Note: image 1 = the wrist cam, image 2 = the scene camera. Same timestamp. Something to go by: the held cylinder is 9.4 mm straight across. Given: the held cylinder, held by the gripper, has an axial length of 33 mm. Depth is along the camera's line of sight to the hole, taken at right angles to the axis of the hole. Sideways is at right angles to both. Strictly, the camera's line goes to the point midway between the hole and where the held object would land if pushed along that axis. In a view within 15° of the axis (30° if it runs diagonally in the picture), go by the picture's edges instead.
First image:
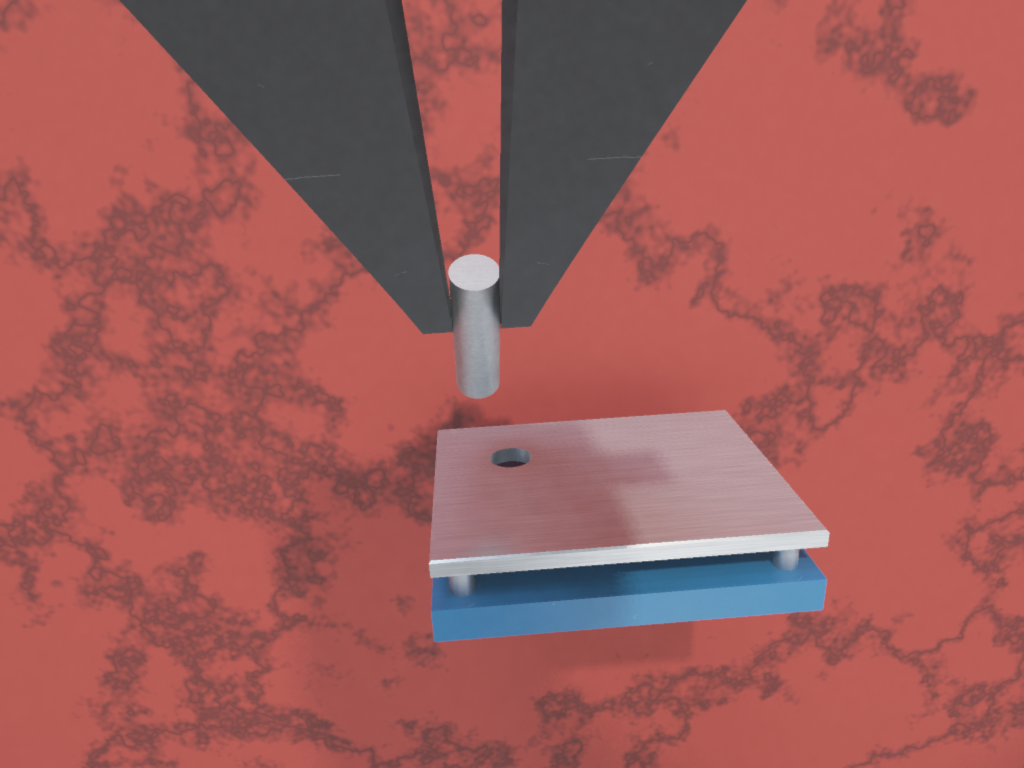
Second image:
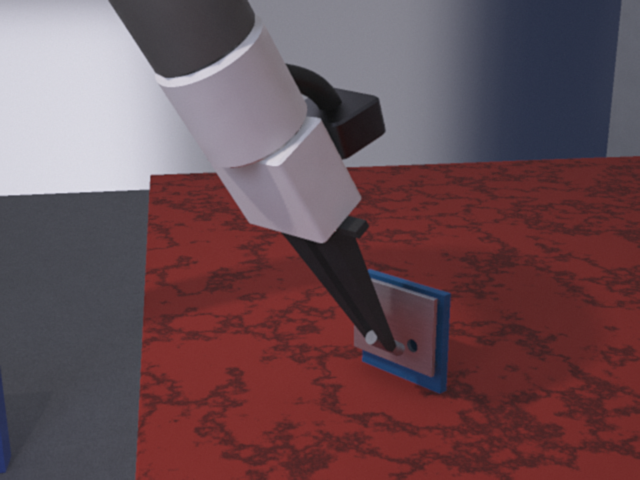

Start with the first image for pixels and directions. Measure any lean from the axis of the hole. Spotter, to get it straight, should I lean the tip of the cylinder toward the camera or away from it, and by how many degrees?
Toward the camera, 31°
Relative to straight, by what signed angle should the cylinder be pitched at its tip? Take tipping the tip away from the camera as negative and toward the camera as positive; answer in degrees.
+31°
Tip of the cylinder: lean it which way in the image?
Right
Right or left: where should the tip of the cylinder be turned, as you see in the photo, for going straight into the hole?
right
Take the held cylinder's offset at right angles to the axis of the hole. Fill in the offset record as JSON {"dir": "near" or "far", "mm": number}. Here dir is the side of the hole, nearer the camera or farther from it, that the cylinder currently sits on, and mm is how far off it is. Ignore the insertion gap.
{"dir": "near", "mm": 6.0}
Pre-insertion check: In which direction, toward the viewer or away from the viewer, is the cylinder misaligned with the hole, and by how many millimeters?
Toward the viewer, 6.0 mm
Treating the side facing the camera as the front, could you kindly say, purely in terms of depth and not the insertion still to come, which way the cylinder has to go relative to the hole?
Toward the back
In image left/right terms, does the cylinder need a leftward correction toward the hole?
No
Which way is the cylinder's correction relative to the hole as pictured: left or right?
Right
